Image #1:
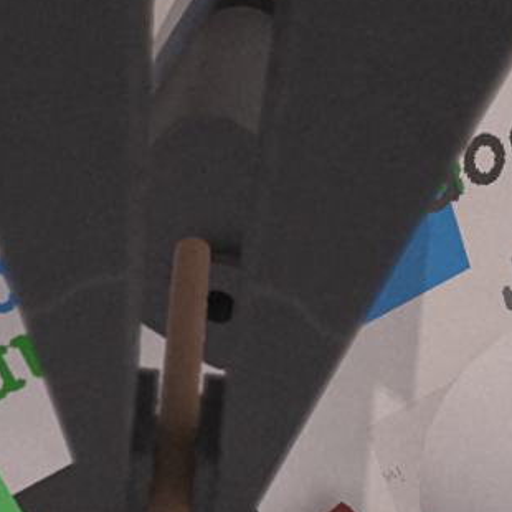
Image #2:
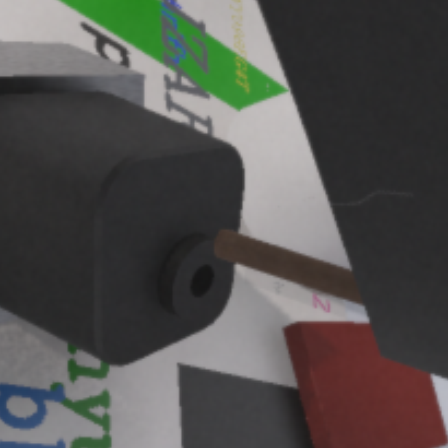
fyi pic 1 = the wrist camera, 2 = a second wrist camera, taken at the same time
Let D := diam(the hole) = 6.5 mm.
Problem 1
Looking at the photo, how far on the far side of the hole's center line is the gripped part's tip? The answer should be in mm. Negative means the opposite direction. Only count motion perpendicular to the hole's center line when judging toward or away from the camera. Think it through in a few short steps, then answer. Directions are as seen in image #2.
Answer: Image #2: tip at [221, 243], hole at [202, 281]
Image #1: tip at [192, 252], hole at [217, 306]
Let g be the gap along the axis, d the offset away from image #2's camera, and s the offset downward in image #2
s ≈ -7.2 mm
In image #2 it looks 0.3 mm out along the axis: 0.84 g + 0.55 d + 0.02 s = 0.3
In image #1 it looks -4.9 mm across the axis (right is positive): 0.61 d - 0.79 s = -4.9
Solving: g = 11.9 mm, d = -17.4 mm
Final answer: -17.4
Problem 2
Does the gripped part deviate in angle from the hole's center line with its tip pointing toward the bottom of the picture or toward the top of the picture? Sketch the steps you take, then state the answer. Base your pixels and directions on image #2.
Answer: Tip at [221, 243]
20 mm back along its center line: [338, 281]
If it were straight, that would be at [330, 293]
The difference has a component of 14.2 px toward the top of the picture
At about 6.64 px/mm, that's 14.2 / 6.64 = 2.1 mm
Its rear end leans asin(2.1 / 20) = 6° that way, so its tip points toward the bottom of the picture
Final answer: Down
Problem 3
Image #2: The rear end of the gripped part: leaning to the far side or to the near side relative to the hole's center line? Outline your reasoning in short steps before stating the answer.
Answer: Tip at [221, 243]
20 mm back along its center line: [338, 281]
If it were straight, that would be at [330, 293]
The difference has a component of 4.1 px to the far side
At about 2.73 px/mm, that's 4.1 / 2.73 = 1.5 mm
Its rear end leans asin(1.5 / 20) = 4° that way, so its tip points to the near side
Final answer: Far side
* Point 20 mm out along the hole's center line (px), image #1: [192, 400]
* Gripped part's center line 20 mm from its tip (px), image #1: [182, 364]
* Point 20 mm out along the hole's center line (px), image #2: [292, 324]
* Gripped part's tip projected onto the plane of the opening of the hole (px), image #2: [161, 215]
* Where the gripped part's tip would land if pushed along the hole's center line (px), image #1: [208, 195]
